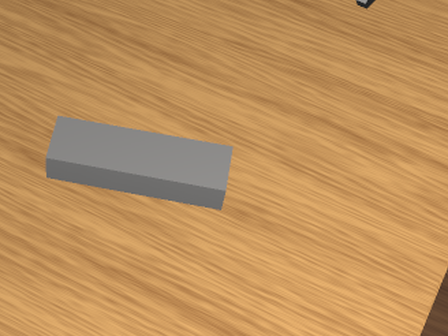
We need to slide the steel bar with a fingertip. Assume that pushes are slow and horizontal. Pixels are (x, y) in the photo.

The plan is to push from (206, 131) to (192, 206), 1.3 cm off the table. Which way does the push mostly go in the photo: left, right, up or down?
down

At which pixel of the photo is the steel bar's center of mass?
(138, 162)

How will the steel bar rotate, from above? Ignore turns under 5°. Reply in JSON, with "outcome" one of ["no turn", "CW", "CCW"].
{"outcome": "CW"}
